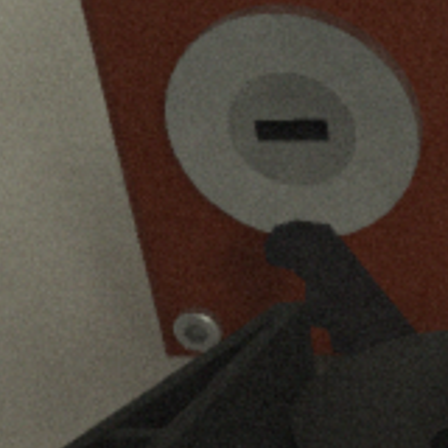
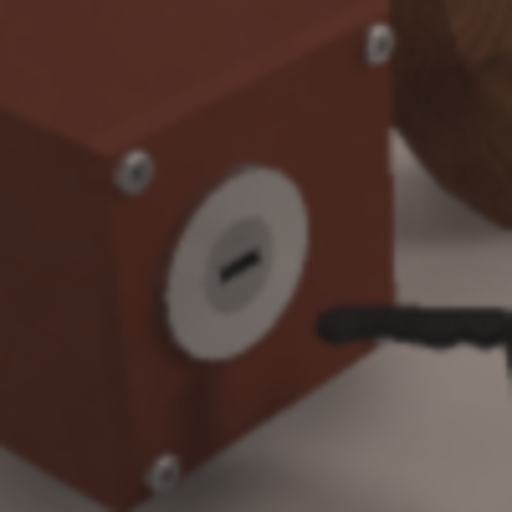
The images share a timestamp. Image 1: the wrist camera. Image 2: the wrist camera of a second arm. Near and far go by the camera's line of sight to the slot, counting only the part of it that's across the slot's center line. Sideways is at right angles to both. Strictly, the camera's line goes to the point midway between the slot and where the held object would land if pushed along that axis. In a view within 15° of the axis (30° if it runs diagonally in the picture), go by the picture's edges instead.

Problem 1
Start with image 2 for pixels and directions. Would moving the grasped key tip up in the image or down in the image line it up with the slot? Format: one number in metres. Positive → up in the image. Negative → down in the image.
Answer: +0.003
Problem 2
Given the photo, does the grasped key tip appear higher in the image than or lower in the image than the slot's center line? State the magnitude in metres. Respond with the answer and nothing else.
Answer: 0.003 m lower
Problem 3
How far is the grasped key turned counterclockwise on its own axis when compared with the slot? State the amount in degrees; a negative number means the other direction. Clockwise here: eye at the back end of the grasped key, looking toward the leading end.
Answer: +1.4
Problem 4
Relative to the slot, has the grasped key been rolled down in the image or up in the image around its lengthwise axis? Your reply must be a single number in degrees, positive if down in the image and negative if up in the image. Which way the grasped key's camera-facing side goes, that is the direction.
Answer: +1.4
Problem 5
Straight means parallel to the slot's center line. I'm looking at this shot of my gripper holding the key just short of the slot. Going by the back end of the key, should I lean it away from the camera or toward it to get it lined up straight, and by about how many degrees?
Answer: Toward the camera, 24.1°
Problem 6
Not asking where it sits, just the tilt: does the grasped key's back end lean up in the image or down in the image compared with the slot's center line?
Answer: Up
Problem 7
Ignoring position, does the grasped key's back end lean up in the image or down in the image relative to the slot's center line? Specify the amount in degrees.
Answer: 22.1° up
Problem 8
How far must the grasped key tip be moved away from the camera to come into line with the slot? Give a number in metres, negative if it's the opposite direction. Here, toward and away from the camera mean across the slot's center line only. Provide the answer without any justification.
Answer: -0.005
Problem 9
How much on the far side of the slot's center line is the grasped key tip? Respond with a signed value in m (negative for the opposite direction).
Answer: +0.005
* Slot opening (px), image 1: (292, 130)
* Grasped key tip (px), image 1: (286, 232)
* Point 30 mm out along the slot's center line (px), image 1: (206, 288)
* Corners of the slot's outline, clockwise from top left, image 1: (253, 120), (326, 119), (330, 140), (258, 141)
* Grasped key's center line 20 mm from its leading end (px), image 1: (354, 322)
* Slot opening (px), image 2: (239, 265)
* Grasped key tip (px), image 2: (317, 325)
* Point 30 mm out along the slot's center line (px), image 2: (418, 346)
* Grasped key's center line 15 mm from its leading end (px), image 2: (433, 329)
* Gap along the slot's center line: 0.012 m
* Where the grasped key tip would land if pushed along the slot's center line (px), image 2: (250, 294)
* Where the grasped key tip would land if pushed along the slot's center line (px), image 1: (315, 174)
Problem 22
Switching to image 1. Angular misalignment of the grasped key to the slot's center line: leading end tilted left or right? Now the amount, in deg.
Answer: 25.8° left
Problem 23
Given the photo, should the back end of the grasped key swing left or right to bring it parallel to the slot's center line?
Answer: Left
